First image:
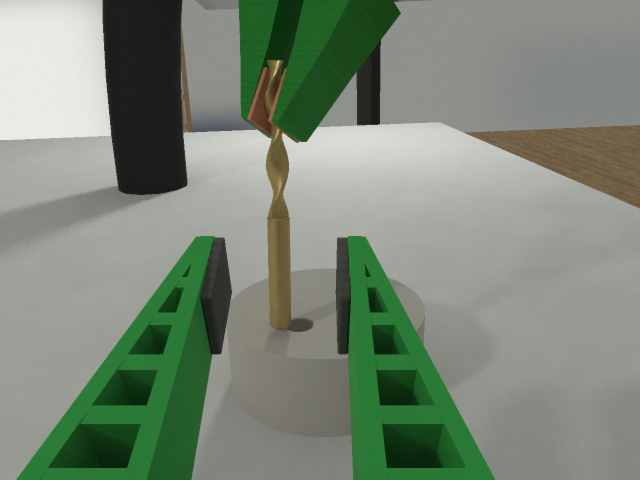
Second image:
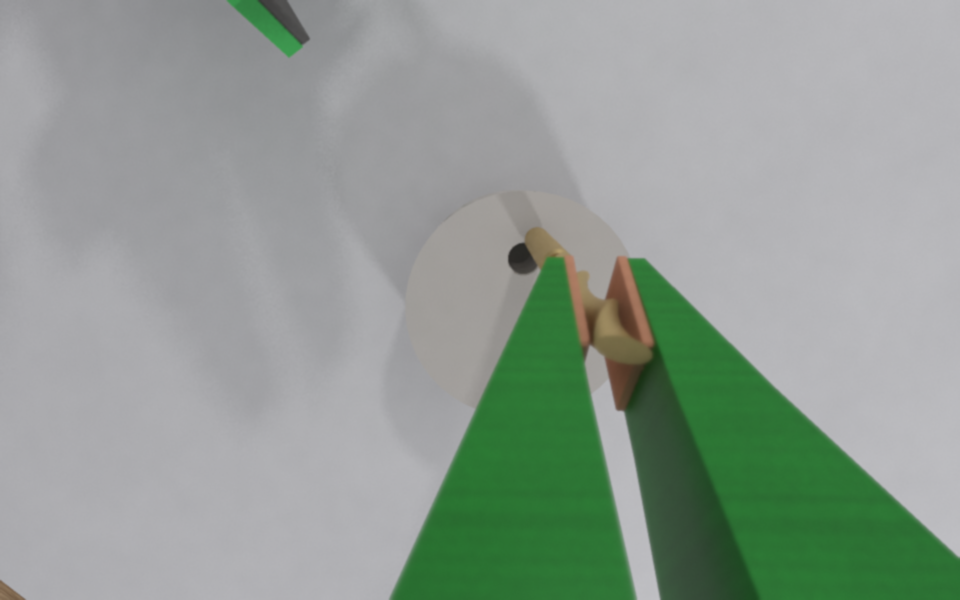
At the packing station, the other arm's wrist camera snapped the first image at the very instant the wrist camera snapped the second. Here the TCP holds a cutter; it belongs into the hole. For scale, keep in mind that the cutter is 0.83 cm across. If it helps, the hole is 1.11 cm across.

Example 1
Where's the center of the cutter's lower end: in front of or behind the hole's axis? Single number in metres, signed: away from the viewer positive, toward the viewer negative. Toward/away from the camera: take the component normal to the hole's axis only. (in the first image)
-0.0030
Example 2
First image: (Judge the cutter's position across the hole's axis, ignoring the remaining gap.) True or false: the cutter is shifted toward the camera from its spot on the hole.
True
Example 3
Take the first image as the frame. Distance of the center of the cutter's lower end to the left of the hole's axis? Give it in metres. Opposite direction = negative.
+0.0074
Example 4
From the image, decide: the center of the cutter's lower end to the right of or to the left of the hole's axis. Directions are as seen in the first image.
Left
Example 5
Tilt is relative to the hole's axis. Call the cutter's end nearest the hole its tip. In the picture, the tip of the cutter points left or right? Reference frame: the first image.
left
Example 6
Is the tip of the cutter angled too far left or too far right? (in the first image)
Too far left
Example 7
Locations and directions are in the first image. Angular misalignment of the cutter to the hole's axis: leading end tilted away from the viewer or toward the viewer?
Toward
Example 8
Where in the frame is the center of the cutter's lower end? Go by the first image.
[280, 325]
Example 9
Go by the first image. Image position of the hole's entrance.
[299, 324]
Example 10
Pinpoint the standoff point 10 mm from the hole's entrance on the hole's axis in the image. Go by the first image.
[298, 301]
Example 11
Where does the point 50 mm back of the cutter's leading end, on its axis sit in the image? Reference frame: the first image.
[278, 200]
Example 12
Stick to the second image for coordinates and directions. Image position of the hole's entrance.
[523, 258]
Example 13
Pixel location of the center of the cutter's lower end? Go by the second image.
[536, 239]
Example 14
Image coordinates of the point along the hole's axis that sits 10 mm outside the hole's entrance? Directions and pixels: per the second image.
[527, 263]
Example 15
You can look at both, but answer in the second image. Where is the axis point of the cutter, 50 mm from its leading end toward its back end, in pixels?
[562, 271]
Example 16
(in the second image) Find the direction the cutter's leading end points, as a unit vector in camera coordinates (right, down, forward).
[0.01, -0.28, 0.96]
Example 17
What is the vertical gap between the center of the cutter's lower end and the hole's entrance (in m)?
0.0018 m
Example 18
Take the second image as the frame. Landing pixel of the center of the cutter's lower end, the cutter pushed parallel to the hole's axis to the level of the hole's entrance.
[535, 238]
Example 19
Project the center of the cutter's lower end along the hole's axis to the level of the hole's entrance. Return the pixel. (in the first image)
[280, 329]
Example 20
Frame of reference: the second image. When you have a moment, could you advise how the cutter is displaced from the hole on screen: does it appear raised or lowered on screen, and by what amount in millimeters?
Raised, 6.9 mm
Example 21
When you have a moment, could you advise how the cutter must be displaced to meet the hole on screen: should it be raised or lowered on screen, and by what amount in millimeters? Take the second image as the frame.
Lowered, 6.9 mm
